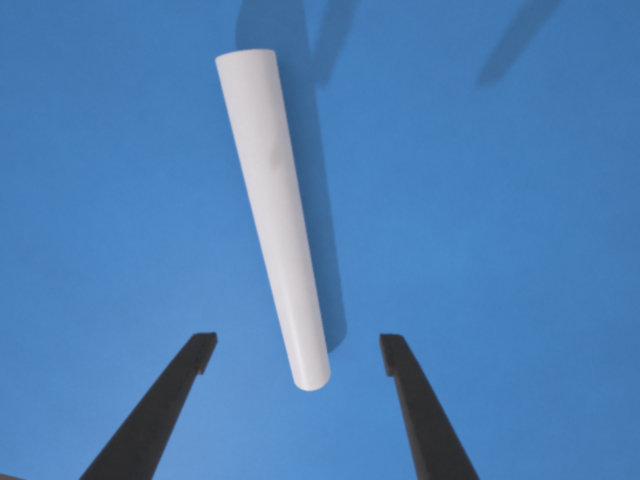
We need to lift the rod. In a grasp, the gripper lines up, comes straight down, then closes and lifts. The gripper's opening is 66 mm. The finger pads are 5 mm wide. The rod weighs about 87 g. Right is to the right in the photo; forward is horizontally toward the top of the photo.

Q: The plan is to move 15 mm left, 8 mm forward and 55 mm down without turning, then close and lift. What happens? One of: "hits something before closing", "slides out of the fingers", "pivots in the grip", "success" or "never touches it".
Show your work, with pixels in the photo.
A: Open fingertips: (220, 256) and (337, 257)
Their height above the table: 12 mm
Way in: clear.
The fingers overlap it by 14 mm from their tips.
Width at the pads: 26 mm
Once gripped, the pads press on it about 5° from head-on.
Weight: about 87 g
Center of mass: (286, 251), 4 mm horizontally from the middle of where it's gripped
The pads can hold that.
Answer: success

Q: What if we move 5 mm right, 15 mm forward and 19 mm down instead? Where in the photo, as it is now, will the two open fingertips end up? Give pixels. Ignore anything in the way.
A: (238, 279) and (386, 280)
